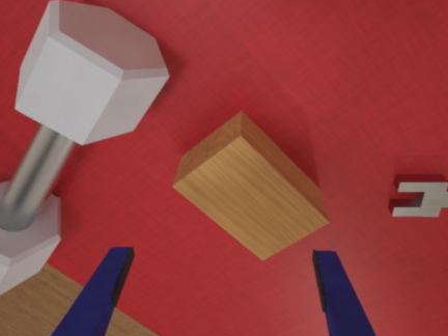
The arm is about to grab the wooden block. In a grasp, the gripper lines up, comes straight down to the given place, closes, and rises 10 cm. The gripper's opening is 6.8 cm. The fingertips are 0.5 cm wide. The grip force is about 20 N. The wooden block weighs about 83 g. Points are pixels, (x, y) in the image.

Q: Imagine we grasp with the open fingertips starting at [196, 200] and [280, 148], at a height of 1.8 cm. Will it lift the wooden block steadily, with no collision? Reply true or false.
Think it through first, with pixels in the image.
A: Way in: clear.
The fingers overlap it by 1.2 cm from their tips.
Width at the pads: 5.4 cm
Once gripped, the pads press on it head-on.
Weight: about 83 g
Center of mass: [252, 188], 1.6 cm horizontally from the middle of where it's gripped
The pads can hold that.
Answer: true
